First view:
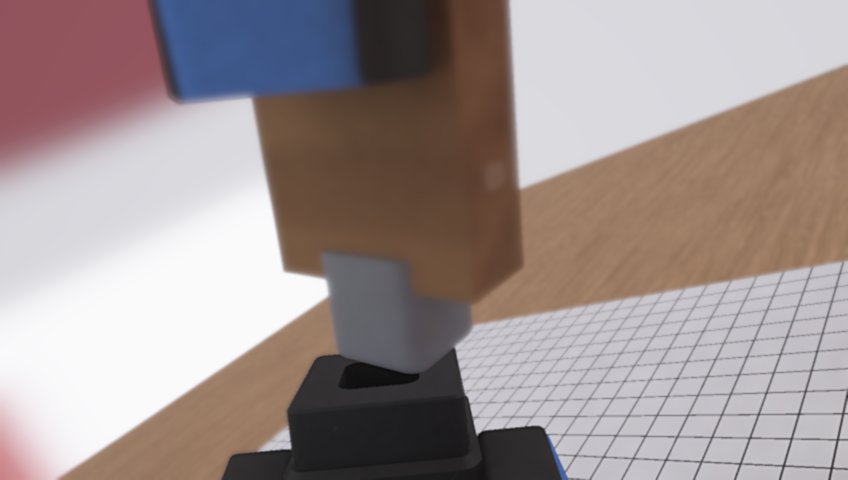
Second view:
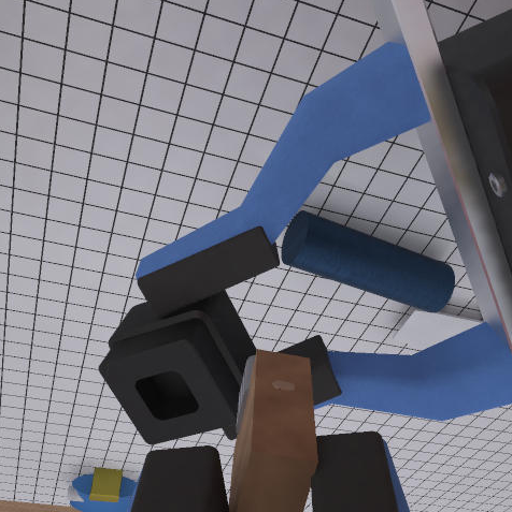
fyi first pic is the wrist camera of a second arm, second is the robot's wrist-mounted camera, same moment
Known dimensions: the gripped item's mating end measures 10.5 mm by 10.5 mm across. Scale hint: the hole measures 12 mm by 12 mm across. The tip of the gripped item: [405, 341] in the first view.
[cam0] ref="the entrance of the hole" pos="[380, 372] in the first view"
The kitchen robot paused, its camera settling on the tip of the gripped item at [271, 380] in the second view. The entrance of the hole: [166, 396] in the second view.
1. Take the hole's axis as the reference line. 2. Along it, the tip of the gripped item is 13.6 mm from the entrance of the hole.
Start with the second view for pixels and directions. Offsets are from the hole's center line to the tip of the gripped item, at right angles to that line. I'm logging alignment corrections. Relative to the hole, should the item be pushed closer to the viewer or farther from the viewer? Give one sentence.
It should be pushed farther from the viewer.
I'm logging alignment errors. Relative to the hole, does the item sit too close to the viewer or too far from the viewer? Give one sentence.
It sits too close to the viewer.
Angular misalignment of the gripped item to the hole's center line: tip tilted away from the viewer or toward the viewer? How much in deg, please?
6.5° away
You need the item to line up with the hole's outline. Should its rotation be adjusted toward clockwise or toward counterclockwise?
It should be adjusted toward counterclockwise.
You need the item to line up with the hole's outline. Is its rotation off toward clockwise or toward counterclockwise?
It's off toward clockwise.
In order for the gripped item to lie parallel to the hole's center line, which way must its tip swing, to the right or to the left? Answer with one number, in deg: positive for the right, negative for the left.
7.4
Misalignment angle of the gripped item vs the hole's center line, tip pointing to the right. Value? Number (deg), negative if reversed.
-7.4
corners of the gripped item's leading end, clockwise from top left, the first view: [333, 353], [395, 313], [475, 328], [418, 375]
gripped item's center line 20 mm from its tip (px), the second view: [269, 455]
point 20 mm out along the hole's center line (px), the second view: [134, 463]
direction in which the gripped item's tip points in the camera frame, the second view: [-0.01, -0.40, 0.92]
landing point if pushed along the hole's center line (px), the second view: [282, 339]
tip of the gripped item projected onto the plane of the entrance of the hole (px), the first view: [419, 472]
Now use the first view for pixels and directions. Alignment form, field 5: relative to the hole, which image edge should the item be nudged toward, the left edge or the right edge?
Left edge
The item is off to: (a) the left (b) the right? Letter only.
b
